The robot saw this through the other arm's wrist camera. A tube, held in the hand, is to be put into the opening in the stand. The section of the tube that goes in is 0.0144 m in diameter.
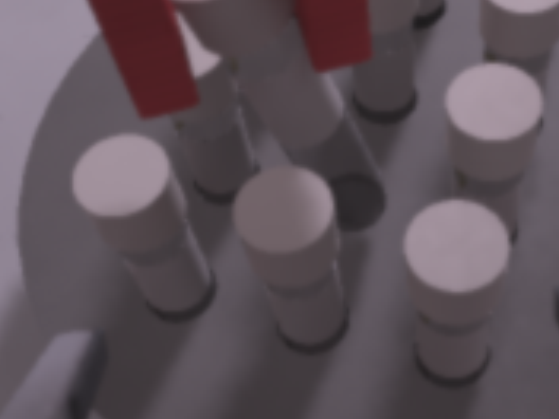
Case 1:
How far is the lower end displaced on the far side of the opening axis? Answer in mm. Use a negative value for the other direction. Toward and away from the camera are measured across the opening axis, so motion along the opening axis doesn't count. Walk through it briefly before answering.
Lower end at (369, 220), opening at (351, 201)
Gap along the axis ≈ 3.2 mm
Pushed straight in, it lands at (370, 227)
Its miss has a component of 27.9 px toward the camera
Scale that way ≈ 3.77 px/mm
Offset = 27.9 / 3.77 = 7.4 mm
Answer: -7.4
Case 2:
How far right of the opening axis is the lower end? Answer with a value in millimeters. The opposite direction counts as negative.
3.5
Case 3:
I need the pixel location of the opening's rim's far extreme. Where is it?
(347, 173)
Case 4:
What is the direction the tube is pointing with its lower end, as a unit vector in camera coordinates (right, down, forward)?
[0.29, 0.47, 0.84]
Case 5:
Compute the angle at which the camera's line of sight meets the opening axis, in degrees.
32 degrees
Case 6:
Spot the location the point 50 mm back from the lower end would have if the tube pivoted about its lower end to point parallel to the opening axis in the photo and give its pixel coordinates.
(353, 78)
